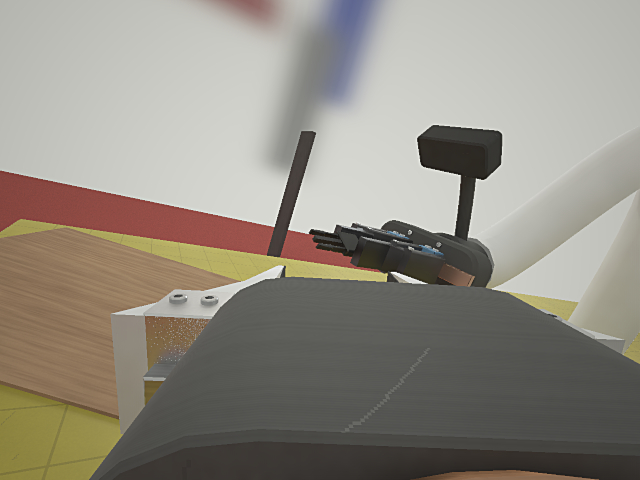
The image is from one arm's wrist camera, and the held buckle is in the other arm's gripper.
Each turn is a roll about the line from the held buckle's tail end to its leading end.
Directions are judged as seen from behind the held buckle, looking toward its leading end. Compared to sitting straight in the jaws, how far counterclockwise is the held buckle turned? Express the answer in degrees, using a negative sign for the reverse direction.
+27
